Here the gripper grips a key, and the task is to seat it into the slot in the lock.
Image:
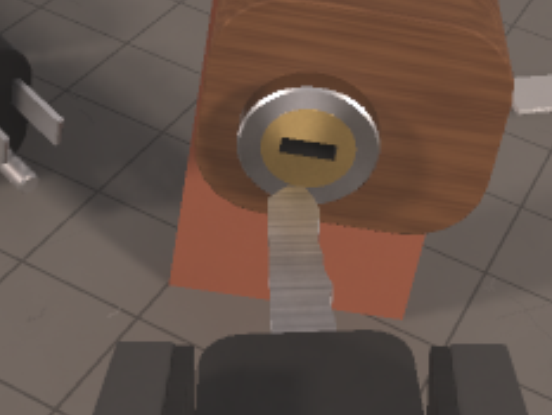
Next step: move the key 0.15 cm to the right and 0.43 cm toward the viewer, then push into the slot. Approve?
Not yet. Swing the key's tail end 4 degrees to the left and 4 degrees away from the viewer, pivoting on its tip. Roll it 9 degrees clockwise, as seen from its tail end. Then make that move, and guide it straight in.
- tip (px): (295, 193)
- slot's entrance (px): (308, 148)
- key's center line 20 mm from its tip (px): (300, 279)
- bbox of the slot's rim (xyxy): [278, 136, 337, 160]
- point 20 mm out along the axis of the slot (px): (303, 237)
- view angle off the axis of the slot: 36 degrees
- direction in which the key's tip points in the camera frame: [-0.06, -0.40, 0.91]
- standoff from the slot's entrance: 0.54 cm
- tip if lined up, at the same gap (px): (306, 171)
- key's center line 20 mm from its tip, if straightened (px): (288, 288)
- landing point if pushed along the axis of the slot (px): (296, 171)
